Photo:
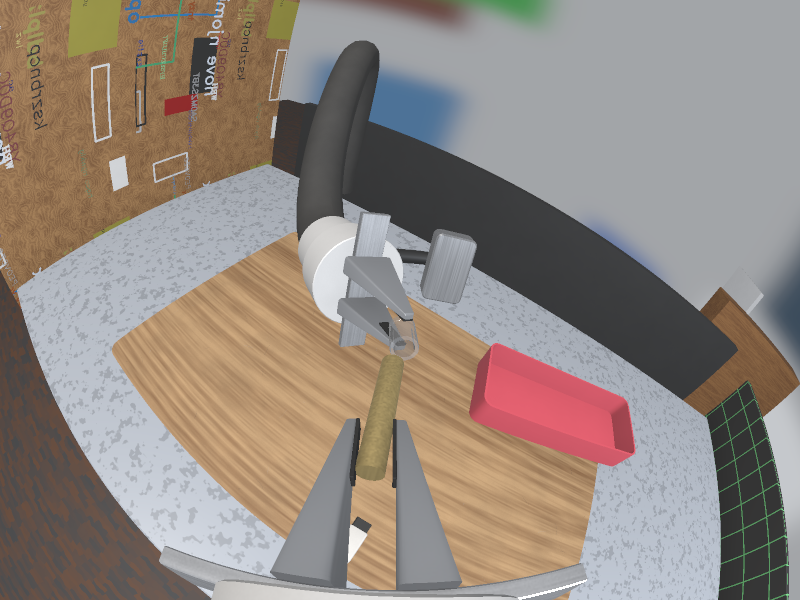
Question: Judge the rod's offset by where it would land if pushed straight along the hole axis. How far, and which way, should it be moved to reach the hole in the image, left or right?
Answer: 6 mm right
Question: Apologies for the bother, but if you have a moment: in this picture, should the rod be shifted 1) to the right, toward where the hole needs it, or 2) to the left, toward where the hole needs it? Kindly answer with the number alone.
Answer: 1
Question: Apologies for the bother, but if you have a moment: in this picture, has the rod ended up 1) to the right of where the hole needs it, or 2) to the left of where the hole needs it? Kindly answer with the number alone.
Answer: 2
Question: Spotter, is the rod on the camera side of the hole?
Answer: Yes
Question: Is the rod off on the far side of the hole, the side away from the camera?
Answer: No
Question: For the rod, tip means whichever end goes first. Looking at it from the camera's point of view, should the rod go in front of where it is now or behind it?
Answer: behind
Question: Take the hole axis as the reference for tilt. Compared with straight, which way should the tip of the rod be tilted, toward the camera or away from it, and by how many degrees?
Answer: Away from the camera, 3°
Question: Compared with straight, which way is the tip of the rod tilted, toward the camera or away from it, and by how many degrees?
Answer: Toward the camera, 3°
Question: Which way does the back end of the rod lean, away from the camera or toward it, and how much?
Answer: Away from the camera, 3 degrees.
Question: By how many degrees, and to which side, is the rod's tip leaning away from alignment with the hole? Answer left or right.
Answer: 10 degrees, right
